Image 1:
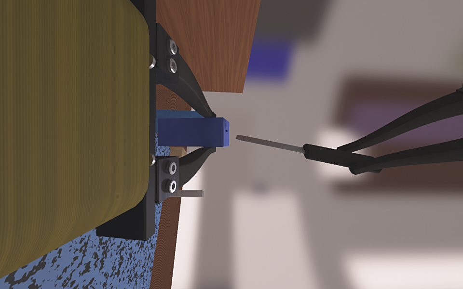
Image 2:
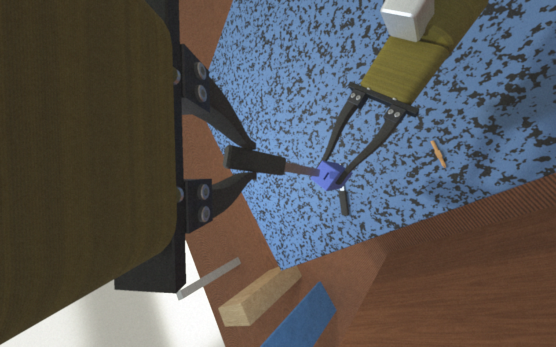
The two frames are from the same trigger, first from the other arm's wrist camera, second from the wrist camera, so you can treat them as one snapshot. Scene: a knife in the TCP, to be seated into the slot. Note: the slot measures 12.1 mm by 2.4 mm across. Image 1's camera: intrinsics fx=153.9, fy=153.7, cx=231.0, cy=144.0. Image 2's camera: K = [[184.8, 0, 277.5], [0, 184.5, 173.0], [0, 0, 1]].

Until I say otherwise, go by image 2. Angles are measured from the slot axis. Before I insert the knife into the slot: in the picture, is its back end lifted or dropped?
Lifted

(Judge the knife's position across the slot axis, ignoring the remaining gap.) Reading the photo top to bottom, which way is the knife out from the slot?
Toward the top

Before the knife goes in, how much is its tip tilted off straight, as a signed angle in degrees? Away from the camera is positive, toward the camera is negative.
-10°

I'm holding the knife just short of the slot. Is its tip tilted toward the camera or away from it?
Toward the camera.

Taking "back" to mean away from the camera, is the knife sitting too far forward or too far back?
too far back

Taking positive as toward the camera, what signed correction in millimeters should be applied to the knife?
+5.8 mm

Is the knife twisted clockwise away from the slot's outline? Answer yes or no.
No

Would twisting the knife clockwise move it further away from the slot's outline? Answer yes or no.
No

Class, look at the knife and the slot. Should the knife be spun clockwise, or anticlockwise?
clockwise
